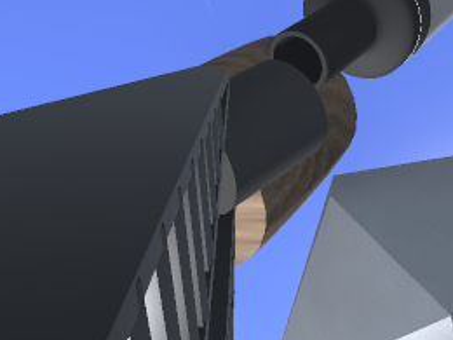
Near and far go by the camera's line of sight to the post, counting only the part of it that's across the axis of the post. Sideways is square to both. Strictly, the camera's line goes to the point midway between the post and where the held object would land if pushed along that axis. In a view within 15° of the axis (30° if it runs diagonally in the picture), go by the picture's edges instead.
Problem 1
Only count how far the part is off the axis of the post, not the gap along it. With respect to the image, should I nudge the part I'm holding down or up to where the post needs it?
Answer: up
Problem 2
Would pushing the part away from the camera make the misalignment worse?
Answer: Yes
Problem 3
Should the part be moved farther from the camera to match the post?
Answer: No
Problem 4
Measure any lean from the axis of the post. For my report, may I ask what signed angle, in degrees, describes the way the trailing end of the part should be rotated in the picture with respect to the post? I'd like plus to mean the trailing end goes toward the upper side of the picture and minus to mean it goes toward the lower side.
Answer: -6°
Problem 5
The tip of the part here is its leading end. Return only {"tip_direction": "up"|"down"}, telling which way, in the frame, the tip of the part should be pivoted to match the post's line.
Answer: {"tip_direction": "up"}
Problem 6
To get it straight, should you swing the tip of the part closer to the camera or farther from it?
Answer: farther
